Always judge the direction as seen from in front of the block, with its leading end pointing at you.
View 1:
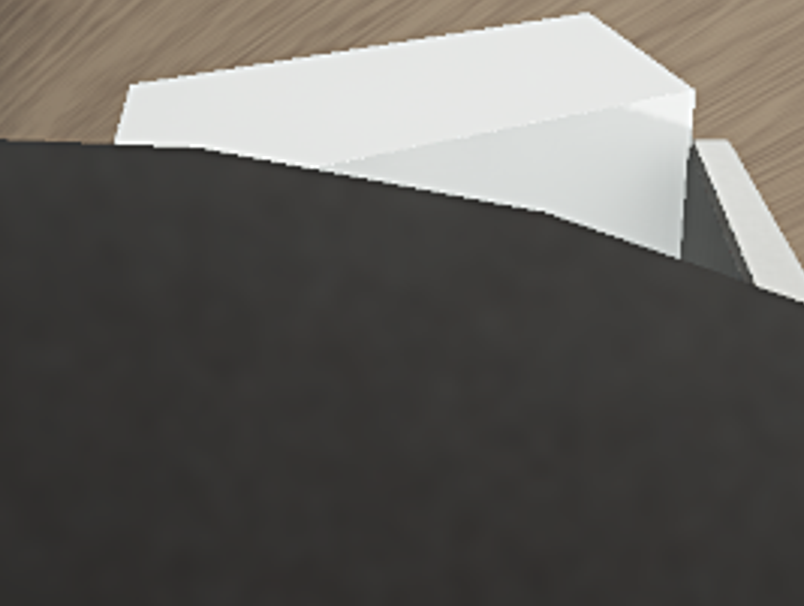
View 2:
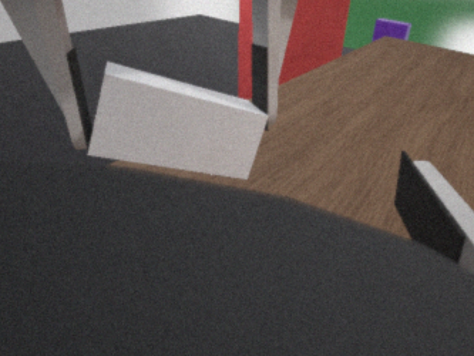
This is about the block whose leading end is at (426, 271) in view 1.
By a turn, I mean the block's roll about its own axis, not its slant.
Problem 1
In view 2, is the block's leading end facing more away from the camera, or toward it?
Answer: Toward

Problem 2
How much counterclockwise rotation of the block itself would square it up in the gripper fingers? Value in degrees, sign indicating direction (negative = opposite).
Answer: 20

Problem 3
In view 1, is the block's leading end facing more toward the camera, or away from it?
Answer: Away
